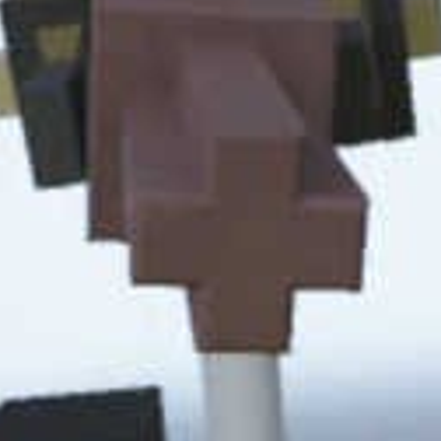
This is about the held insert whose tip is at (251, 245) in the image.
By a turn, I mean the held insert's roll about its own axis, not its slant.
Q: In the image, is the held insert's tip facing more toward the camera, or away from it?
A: toward
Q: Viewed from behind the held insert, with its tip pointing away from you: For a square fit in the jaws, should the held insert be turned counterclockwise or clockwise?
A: clockwise
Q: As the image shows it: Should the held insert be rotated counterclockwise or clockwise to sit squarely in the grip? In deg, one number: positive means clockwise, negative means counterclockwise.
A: -12
